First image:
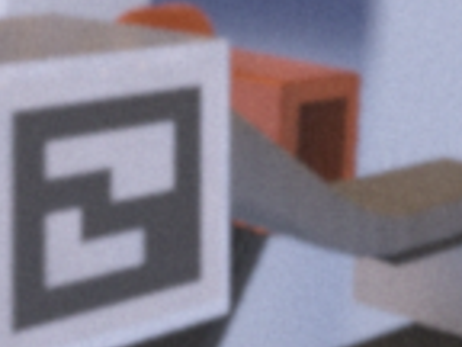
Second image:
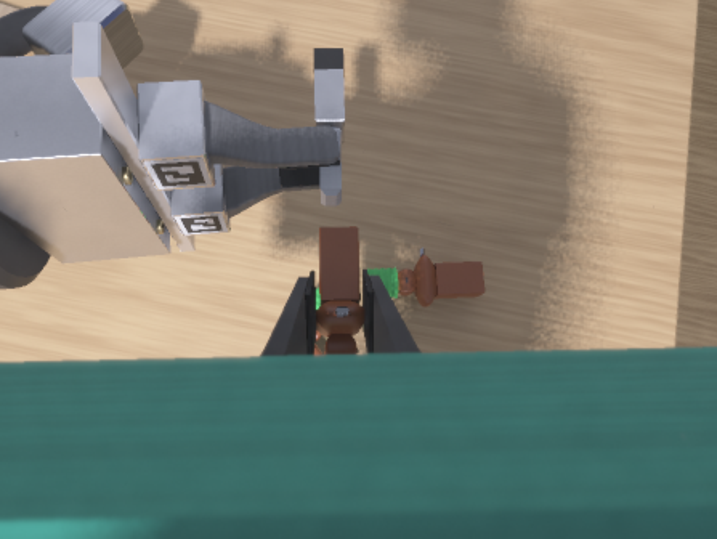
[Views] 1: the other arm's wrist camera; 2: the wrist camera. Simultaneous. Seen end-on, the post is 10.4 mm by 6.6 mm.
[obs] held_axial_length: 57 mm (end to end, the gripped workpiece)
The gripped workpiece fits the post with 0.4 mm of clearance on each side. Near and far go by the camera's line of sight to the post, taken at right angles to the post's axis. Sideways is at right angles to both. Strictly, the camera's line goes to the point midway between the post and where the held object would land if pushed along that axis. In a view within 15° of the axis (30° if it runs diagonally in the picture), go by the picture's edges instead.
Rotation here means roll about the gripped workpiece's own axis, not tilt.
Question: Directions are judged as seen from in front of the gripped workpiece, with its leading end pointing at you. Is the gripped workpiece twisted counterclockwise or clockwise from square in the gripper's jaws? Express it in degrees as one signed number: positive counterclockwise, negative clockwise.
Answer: 2.8
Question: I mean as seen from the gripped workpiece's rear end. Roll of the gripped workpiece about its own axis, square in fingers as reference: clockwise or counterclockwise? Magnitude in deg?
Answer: Clockwise, 2.8°
